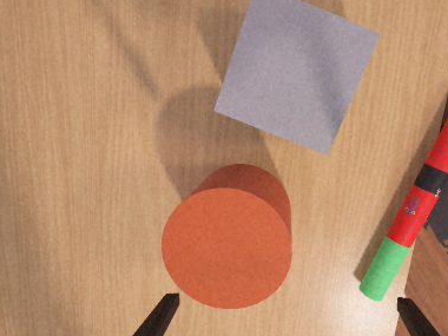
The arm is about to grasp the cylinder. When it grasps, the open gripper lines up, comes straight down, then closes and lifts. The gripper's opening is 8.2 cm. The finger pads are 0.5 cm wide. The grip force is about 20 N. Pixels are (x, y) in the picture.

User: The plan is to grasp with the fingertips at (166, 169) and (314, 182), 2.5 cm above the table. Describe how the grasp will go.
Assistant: It slips out as the fingers close.
